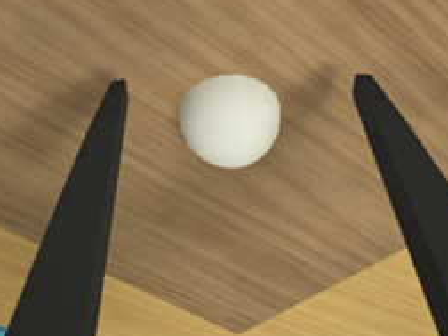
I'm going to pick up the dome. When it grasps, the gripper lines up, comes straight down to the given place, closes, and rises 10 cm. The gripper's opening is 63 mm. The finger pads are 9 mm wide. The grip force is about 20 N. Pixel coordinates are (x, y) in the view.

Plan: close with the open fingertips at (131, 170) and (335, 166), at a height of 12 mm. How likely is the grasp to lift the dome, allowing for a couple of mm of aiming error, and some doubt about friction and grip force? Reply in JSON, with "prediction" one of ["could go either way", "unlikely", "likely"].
{"prediction": "unlikely"}
